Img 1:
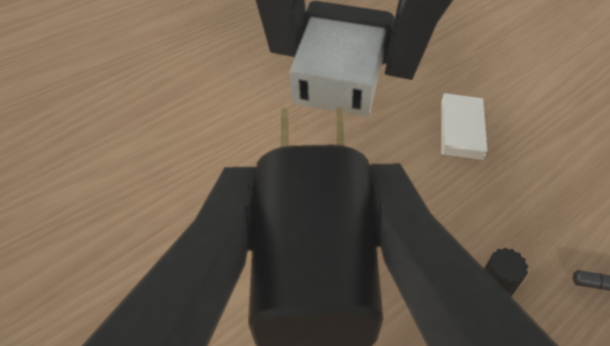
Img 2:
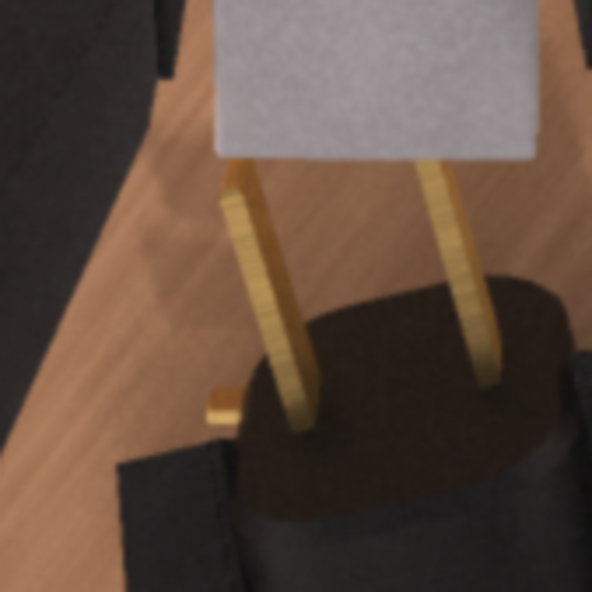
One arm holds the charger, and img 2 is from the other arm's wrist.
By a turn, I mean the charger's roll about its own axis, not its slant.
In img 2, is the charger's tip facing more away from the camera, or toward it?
Toward
